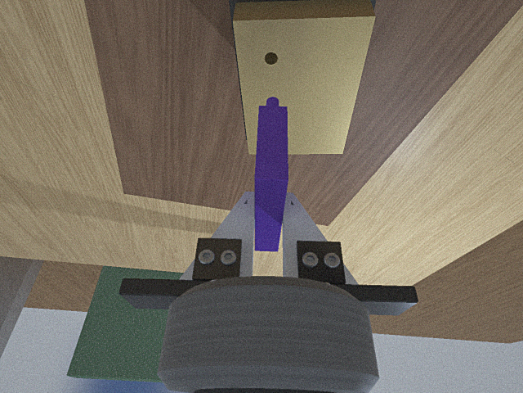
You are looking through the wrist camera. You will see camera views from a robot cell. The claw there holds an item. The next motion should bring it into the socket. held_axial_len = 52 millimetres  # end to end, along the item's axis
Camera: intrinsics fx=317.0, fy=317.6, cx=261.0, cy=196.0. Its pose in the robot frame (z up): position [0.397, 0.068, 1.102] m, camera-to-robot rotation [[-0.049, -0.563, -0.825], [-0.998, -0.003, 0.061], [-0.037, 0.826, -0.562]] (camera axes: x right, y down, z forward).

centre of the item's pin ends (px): (270, 136)
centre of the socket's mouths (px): (271, 94)
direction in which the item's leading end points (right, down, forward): [0.04, -0.83, 0.56]
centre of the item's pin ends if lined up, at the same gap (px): (270, 138)
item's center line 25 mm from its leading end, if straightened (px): (269, 173)
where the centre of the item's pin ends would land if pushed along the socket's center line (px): (271, 91)
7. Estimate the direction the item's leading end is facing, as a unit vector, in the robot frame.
[0.00, 0.00, -1.00]
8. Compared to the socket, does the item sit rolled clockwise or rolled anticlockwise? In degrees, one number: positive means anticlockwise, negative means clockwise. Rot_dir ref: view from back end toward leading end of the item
-4
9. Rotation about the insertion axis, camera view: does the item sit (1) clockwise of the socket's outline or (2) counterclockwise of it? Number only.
1
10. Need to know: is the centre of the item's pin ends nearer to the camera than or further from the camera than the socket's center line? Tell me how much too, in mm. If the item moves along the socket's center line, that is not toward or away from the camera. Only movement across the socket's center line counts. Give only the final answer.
2 mm nearer
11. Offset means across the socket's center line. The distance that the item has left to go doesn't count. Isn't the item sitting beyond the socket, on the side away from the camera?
No
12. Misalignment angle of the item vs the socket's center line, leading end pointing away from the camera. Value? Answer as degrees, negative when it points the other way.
0
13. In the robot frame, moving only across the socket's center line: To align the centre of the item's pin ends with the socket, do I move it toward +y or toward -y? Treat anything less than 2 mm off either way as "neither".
neither
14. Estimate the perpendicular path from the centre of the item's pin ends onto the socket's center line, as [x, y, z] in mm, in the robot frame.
[-1.6, 0.0, 0.0]
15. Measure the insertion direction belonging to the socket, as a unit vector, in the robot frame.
[0.00, 0.00, -1.00]
